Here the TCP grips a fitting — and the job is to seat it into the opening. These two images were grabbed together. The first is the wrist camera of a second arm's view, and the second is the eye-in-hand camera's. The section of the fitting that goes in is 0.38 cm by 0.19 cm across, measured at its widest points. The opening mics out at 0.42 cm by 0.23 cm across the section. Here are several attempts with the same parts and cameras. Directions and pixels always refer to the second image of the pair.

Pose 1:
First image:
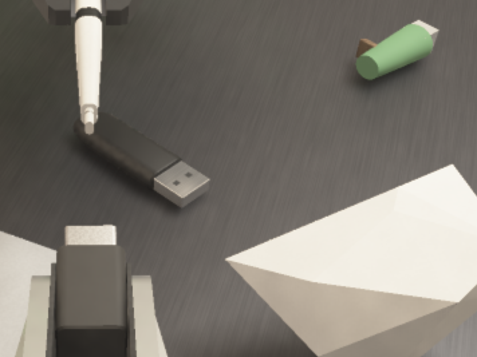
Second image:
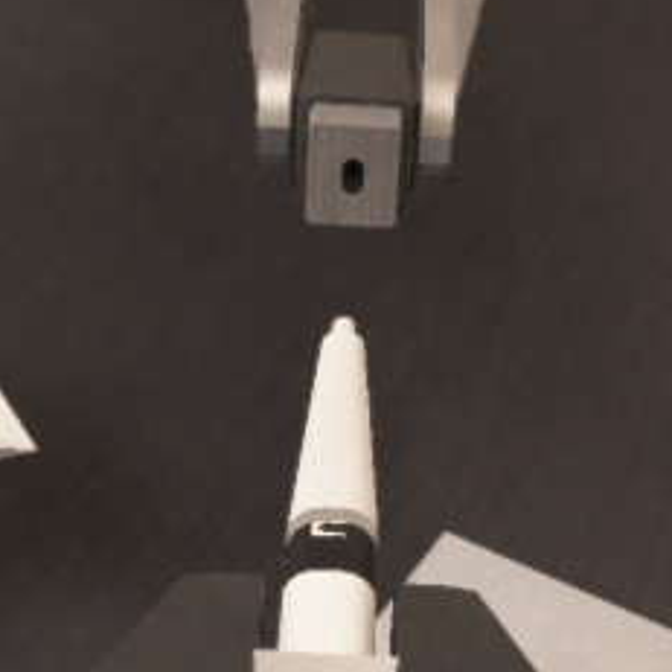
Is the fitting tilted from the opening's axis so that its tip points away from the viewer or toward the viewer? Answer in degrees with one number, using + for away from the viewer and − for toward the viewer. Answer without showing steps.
0
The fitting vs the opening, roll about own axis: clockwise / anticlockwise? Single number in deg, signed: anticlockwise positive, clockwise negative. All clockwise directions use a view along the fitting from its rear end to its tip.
0
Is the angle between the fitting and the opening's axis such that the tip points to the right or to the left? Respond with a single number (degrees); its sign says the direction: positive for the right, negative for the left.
0
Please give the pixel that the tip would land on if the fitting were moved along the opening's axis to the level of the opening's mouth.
(352, 176)
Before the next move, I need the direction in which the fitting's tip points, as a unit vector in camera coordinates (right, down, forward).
[0.01, -0.55, 0.83]

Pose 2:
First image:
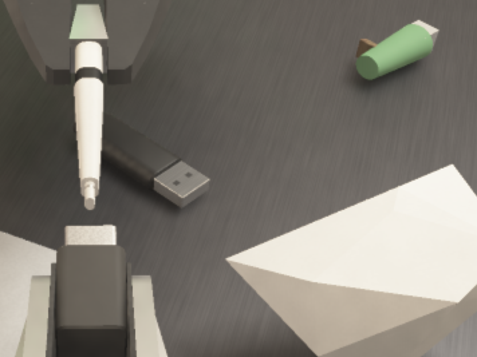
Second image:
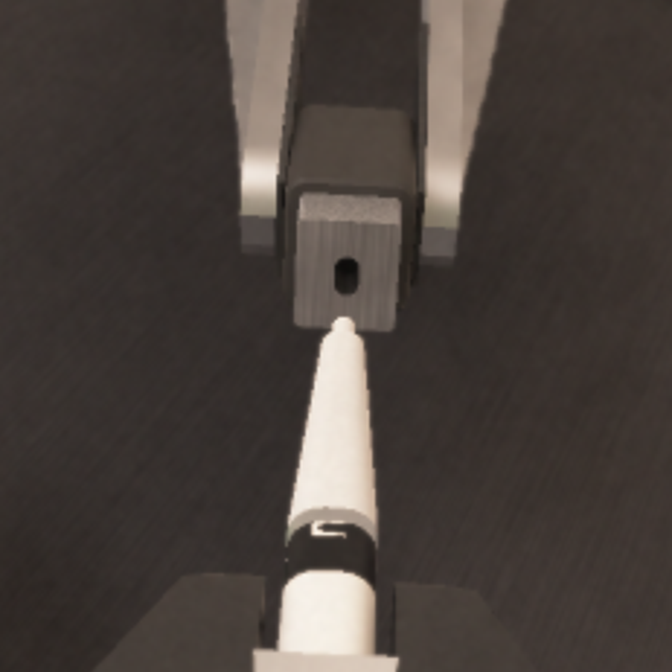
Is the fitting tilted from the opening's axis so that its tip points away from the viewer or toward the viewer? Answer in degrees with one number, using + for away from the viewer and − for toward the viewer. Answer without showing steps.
0
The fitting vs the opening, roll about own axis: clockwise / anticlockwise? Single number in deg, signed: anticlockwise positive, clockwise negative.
0
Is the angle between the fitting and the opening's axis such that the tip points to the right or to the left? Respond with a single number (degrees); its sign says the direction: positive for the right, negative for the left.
0
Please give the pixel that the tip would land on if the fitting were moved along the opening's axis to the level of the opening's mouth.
(346, 276)
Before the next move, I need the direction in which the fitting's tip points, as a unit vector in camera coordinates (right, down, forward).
[0.01, -0.56, 0.83]

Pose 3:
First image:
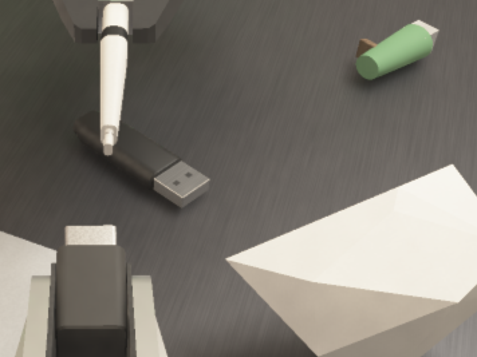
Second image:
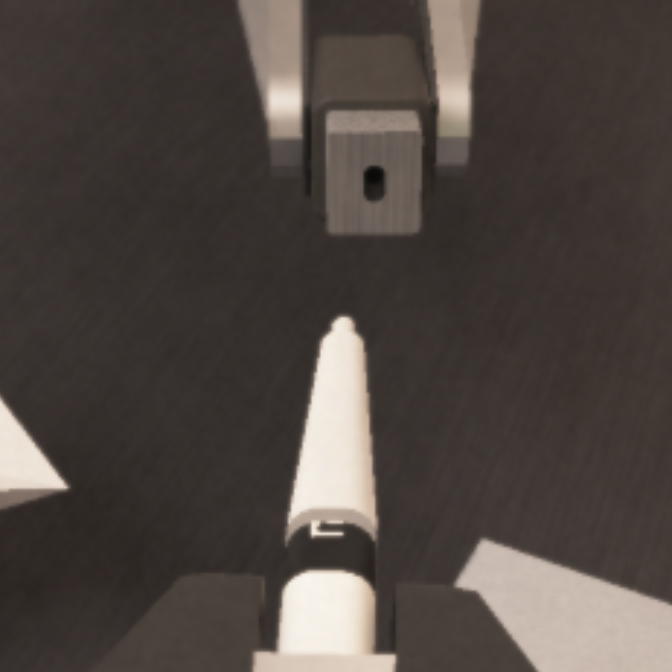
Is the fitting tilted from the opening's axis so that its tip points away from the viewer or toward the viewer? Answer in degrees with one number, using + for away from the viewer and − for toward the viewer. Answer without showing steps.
0
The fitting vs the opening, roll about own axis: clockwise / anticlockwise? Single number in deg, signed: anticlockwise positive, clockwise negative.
0
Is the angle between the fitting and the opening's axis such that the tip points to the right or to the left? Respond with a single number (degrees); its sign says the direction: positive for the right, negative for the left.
4
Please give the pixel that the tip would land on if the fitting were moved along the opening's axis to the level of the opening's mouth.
(335, 197)
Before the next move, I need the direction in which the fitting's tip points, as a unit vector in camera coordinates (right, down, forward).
[0.01, -0.56, 0.83]
